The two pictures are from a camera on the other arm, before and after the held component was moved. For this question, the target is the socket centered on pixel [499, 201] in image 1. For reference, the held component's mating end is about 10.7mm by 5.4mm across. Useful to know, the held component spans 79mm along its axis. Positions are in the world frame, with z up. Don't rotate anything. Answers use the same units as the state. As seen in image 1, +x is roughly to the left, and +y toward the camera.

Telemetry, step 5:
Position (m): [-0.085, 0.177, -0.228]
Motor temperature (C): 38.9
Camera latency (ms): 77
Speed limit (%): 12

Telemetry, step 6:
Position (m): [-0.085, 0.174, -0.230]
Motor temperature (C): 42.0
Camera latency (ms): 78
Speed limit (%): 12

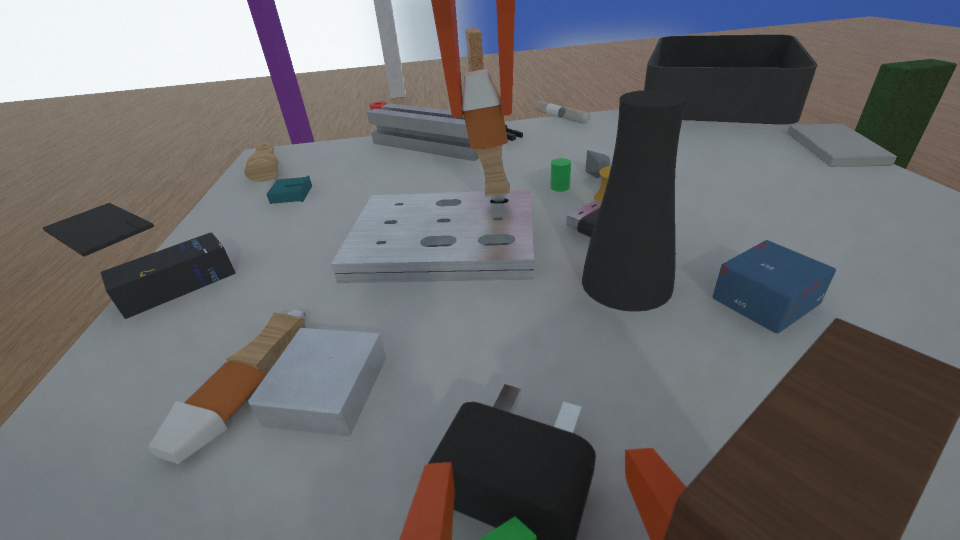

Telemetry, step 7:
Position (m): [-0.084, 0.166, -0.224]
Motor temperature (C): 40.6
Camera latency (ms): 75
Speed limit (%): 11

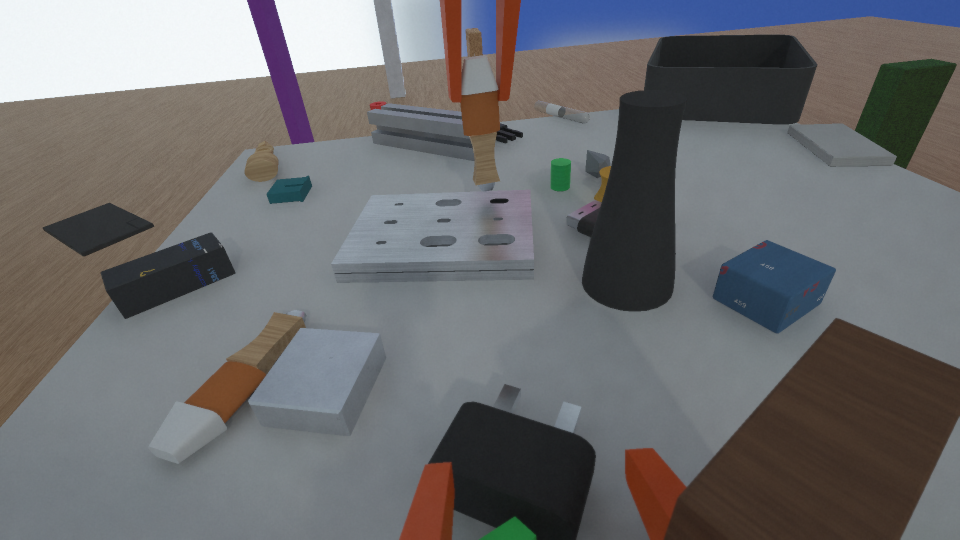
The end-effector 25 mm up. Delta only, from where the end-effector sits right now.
[0.000, 0.000, 0.025]
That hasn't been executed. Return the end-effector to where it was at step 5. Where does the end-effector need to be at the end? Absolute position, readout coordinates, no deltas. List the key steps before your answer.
Now at [-0.084, 0.166, -0.224]
Move by [-0.001, 0.011, -0.004]
x: -0.084 - 0.001 = -0.085
y: 0.166 + 0.011 = 0.177
z: -0.224 - 0.004 = -0.228
So: [-0.085, 0.177, -0.228]
